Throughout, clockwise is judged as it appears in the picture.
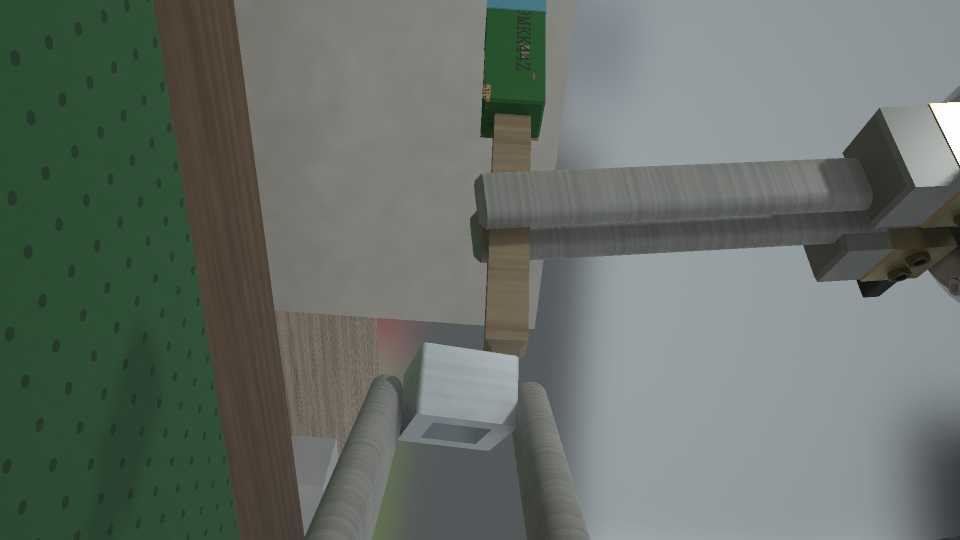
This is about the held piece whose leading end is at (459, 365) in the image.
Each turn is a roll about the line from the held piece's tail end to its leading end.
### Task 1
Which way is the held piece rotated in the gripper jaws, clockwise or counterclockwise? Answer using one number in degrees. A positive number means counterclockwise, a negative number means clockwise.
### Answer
-14
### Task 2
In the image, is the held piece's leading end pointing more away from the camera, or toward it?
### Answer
away
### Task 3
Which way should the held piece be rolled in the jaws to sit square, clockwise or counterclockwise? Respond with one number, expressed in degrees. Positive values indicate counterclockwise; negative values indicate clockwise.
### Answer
14
